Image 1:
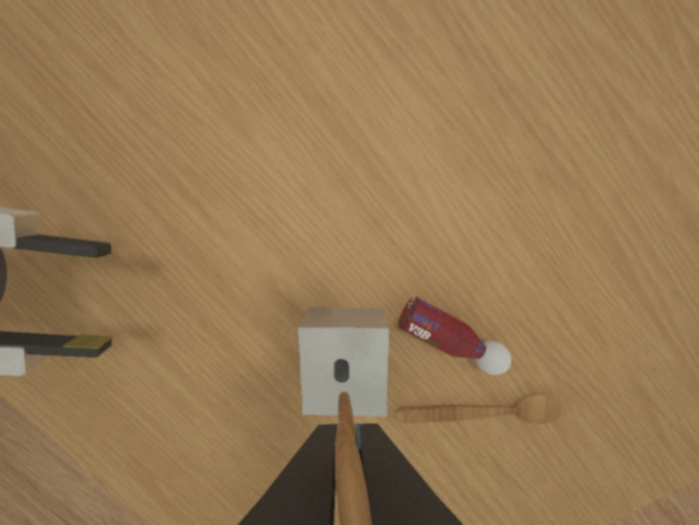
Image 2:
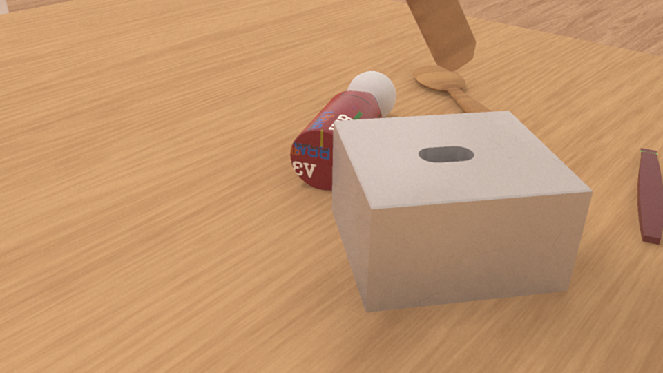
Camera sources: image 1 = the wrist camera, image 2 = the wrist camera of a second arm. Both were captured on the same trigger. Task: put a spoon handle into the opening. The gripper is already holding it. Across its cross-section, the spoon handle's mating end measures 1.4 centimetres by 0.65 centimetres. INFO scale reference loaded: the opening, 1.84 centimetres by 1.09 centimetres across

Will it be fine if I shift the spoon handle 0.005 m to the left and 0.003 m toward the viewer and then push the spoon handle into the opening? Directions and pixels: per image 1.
Not yet. Swing the spoon handle's tail end 29 deg away from the viewer, pivoting on its leading end. Twist it 10 deg clockwise, as seen from its tail end. Then make that move, and guide it straight in.

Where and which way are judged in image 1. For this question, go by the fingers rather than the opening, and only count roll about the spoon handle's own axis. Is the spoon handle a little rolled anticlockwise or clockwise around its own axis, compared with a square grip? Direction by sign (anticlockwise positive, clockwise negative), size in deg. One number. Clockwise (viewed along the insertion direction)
+9
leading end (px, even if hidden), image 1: [345, 403]
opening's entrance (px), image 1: [341, 370]
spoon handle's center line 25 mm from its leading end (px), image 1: [345, 411]
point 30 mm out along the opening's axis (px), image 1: [337, 399]
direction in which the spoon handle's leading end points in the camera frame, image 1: [-0.03, 0.28, 0.96]
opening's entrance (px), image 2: [446, 154]
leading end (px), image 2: [461, 63]
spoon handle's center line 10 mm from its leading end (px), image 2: [448, 35]
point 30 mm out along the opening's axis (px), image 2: [456, 65]
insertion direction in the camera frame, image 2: [-0.02, 0.87, 0.50]
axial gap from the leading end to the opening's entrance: 0.029 m
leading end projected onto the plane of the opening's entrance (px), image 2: [451, 147]
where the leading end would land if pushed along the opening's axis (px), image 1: [347, 375]
